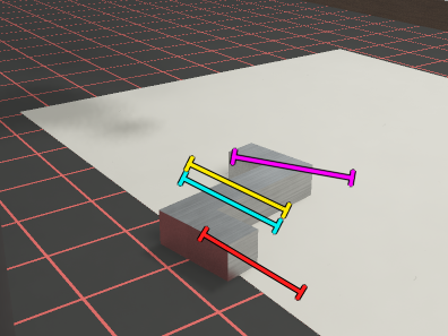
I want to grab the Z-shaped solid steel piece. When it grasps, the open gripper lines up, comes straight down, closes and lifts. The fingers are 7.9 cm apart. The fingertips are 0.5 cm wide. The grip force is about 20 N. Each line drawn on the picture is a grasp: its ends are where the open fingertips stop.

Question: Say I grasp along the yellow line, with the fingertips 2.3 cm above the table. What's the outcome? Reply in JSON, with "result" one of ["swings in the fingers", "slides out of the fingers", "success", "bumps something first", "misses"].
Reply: {"result": "misses"}
